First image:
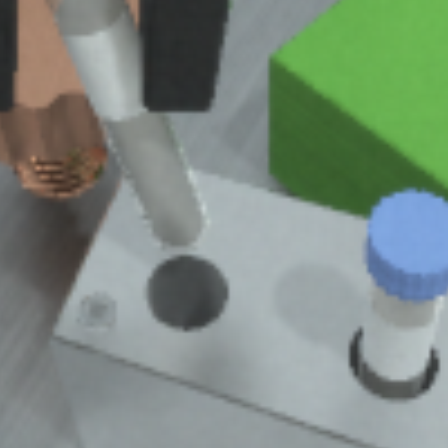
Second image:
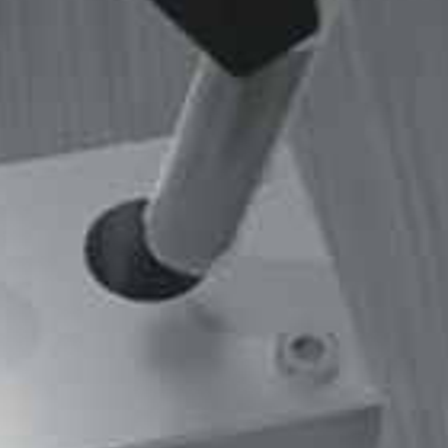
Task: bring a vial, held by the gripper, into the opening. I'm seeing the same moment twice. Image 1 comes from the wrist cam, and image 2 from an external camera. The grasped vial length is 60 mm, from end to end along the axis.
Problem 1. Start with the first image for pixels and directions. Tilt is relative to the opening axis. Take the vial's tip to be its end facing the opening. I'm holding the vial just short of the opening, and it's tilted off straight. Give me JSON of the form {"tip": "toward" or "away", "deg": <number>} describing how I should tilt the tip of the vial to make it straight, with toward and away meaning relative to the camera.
{"tip": "away", "deg": 6.4}
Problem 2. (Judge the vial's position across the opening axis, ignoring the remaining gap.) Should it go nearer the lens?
Yes
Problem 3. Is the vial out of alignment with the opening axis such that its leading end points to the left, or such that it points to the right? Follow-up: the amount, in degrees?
Right, 9.8 degrees
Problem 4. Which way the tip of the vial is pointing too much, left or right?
It points too much to the right.
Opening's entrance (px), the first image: (186, 292)
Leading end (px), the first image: (181, 230)
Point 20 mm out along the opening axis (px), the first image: (178, 219)
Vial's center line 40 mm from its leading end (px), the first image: (100, 34)
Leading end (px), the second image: (189, 238)
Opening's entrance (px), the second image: (148, 249)
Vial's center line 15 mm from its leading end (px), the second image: (232, 128)
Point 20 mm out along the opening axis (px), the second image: (153, 106)
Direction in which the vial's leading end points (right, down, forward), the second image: [-0.27, 0.64, 0.72]
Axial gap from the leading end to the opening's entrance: 7.6 mm
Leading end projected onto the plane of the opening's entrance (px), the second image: (186, 289)
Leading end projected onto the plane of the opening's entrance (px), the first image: (184, 257)
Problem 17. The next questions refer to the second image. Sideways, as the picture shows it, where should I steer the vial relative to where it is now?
Further left
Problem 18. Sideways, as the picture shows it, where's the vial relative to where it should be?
Too far right
